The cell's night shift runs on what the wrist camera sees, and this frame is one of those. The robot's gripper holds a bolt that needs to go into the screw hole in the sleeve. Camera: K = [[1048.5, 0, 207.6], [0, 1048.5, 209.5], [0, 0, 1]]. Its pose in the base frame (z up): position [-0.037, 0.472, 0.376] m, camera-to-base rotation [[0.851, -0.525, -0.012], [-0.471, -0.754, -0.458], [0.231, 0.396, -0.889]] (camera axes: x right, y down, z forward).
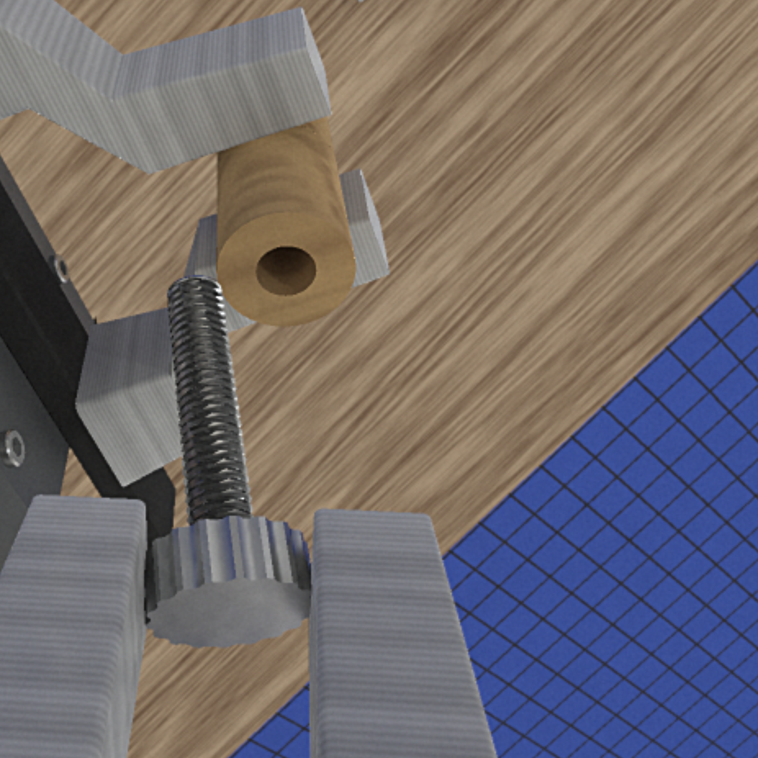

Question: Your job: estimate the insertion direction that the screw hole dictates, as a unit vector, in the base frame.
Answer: [0.27, 0.00, -0.96]

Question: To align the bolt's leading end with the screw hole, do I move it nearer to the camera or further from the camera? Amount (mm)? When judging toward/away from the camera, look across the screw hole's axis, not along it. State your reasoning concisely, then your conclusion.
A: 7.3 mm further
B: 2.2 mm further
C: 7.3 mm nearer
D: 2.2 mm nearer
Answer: Tip at [194, 291], screw hole at [286, 271]
Gap along the axis ≈ 6.3 mm
Pushed straight in, it lands at [195, 257]
Its miss has a component of 16.5 px nearer to the camera
Scale that way ≈ 7.45 px/mm
Offset = 16.5 / 7.45 = 2.2 mm
Answer: B

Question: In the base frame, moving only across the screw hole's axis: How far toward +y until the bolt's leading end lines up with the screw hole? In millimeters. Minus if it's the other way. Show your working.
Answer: Move to the right ≈ 10.0 mm, along [0.87, -0.44, 0.25]
Move further from the camera ≈ 2.2 mm, along [-0.42, -0.90, -0.12]
y: 10.0 × -0.44 + 2.2 × -0.9 = -6.4 mm
Answer: -6.4

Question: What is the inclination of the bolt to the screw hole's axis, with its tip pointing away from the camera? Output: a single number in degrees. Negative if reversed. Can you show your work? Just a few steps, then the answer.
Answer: If it were straight, the bolt would be seen about 36° from end-on
It's seen about 52° from end-on
Its rear end leans 52 - 36 = 16° further from the camera, so its tip points nearer to the camera
Answer: -16

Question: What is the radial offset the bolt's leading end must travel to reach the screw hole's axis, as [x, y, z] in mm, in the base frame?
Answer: [7.7, -6.3, 2.2]

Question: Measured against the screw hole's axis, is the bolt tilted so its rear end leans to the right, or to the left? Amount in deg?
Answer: 6° right

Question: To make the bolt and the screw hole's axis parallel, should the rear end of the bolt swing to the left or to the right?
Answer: left

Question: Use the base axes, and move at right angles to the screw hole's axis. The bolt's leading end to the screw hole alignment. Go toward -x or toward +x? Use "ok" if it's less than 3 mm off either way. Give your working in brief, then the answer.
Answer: Move to the right ≈ 10.0 mm, along [0.87, -0.44, 0.25]
Move further from the camera ≈ 2.2 mm, along [-0.42, -0.90, -0.12]
x: 10.0 × 0.87 + 2.2 × -0.42 = 7.8 mm
Answer: +x

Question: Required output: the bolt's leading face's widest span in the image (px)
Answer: 55

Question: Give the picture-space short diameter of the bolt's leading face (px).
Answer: 34

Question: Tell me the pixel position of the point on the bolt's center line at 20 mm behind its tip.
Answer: [213, 461]

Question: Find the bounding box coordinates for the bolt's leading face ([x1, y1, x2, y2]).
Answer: [167, 273, 221, 308]

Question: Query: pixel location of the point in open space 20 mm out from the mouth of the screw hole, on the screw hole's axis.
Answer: [297, 392]

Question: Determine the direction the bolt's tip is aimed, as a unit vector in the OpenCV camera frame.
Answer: [-0.10, -0.73, 0.67]
